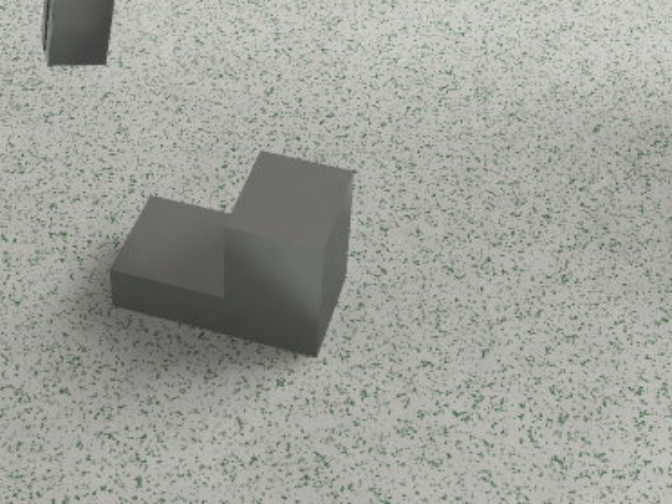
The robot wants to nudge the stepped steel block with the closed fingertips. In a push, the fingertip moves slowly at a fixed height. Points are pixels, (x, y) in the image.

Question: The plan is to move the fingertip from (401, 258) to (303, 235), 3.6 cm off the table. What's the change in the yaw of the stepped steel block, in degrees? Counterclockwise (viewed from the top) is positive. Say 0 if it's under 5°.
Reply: 0
